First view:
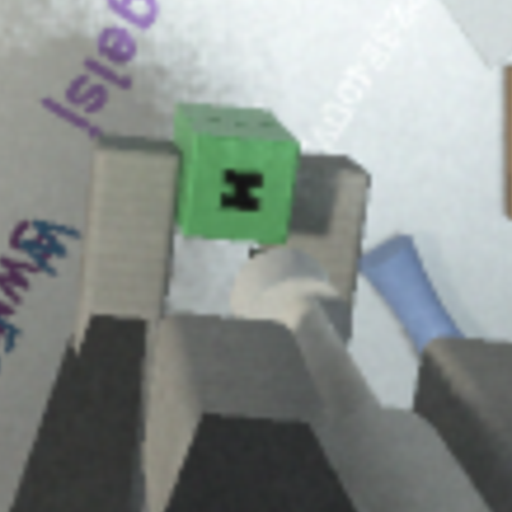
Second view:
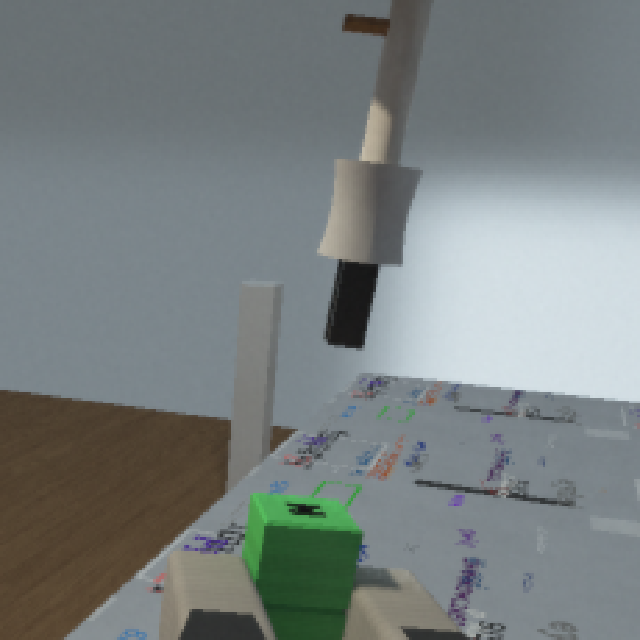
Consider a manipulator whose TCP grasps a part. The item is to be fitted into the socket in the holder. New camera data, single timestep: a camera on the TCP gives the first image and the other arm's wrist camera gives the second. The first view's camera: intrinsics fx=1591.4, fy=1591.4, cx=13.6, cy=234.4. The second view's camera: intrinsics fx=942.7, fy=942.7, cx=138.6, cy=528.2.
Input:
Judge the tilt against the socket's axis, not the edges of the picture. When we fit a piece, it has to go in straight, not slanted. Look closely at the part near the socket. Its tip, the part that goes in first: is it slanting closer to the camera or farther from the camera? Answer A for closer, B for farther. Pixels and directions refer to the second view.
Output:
B
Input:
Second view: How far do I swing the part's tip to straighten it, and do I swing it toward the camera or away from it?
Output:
2°, toward the camera
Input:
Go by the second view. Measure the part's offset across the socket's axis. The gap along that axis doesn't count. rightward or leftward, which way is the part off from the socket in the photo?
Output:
rightward
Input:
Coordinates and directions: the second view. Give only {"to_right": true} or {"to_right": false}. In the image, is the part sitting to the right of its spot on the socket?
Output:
{"to_right": true}
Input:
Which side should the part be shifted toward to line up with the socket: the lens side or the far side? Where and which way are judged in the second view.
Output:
the far side
